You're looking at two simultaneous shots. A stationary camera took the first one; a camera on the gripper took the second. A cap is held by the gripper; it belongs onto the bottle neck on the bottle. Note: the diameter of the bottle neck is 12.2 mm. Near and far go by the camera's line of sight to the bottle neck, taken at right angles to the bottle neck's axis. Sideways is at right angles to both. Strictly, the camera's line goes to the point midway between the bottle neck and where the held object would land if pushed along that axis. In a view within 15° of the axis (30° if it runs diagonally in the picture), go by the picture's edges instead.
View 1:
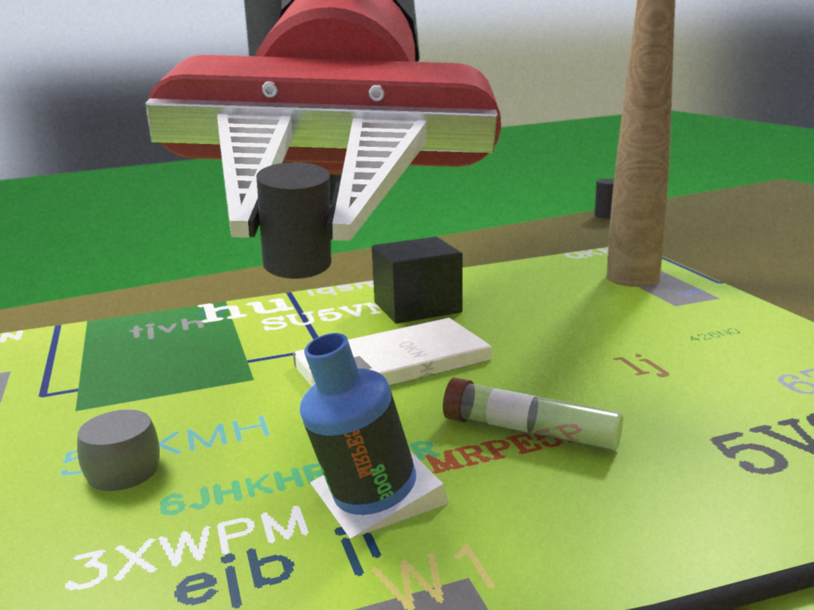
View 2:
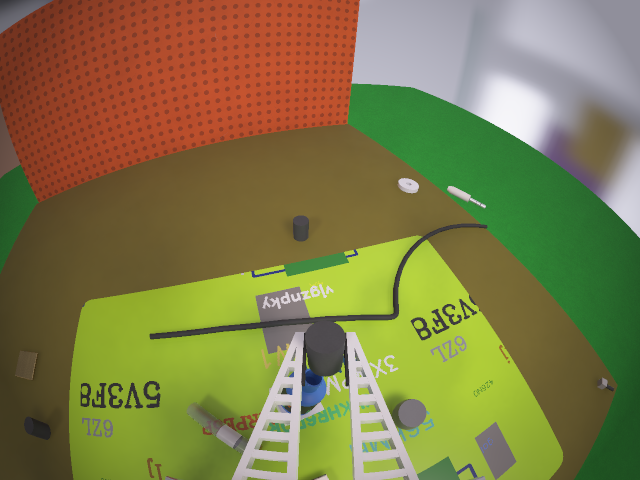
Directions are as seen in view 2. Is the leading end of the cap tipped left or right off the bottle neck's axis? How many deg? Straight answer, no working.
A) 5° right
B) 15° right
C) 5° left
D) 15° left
B

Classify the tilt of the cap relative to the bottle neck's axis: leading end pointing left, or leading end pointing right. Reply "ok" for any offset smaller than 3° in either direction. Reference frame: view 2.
Right

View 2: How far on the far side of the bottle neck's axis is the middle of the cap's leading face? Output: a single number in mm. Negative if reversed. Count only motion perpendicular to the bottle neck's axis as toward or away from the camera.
-1

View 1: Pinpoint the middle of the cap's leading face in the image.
(297, 262)

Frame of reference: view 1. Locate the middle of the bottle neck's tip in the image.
(325, 344)

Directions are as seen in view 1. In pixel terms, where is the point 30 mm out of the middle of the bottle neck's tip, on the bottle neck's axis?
(289, 243)

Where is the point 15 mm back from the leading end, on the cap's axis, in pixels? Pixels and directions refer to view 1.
(294, 207)

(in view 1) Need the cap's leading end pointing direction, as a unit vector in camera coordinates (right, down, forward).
[-0.03, 0.86, 0.51]

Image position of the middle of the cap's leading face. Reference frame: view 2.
(325, 361)

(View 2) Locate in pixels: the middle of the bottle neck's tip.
(313, 377)

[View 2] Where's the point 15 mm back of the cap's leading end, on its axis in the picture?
(325, 346)

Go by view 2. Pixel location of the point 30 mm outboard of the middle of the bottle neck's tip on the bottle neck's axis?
(328, 356)

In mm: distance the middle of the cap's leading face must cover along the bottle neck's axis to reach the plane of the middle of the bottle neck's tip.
24 mm

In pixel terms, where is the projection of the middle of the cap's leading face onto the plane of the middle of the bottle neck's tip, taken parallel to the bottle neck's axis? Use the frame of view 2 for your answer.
(313, 378)

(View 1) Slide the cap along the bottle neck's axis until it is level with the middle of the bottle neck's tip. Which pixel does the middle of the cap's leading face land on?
(325, 343)
